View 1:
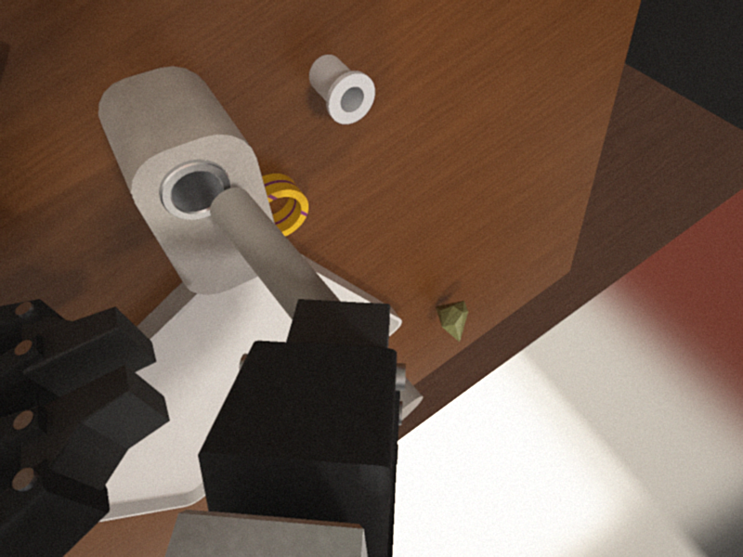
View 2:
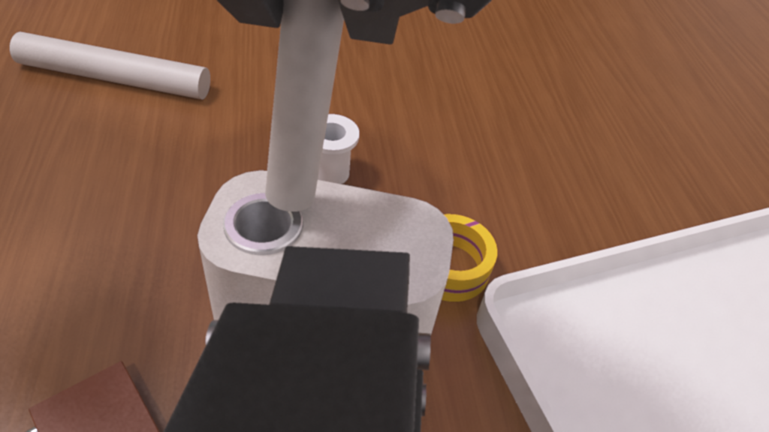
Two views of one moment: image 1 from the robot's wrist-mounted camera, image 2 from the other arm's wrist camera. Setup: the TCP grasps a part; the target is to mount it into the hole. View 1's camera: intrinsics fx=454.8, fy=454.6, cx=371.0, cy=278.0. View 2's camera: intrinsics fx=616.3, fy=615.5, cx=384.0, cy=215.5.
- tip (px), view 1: (230, 205)
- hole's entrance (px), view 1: (198, 193)
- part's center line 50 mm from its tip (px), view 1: (331, 329)
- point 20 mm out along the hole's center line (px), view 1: (223, 239)
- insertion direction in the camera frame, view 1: [-0.52, -0.69, 0.50]
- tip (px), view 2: (290, 195)
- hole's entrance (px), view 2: (263, 220)
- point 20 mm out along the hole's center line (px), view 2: (258, 161)
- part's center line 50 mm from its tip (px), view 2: (314, 6)
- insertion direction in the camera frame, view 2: [-0.10, 0.66, 0.74]
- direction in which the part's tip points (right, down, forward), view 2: [-0.20, 0.73, 0.65]
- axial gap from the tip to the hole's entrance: 3.7 mm
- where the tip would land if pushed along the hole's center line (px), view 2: (290, 205)
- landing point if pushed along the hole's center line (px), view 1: (225, 197)

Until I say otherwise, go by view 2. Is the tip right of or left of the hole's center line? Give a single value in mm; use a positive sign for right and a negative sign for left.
7.0

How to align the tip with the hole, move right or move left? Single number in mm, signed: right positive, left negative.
-7.0

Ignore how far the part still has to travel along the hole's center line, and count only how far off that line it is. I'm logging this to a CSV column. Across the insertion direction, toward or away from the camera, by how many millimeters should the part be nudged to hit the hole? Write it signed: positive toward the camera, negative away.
4.7

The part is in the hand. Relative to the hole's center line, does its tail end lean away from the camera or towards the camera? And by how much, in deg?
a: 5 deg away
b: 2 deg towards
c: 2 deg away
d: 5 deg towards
a

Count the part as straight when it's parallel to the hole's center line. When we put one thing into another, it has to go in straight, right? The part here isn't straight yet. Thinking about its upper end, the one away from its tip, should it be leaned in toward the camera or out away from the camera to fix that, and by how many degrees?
In toward the camera, 5 degrees.

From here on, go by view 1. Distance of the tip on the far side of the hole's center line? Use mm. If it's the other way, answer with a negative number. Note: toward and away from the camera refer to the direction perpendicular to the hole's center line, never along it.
5.8

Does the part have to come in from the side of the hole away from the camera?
Yes
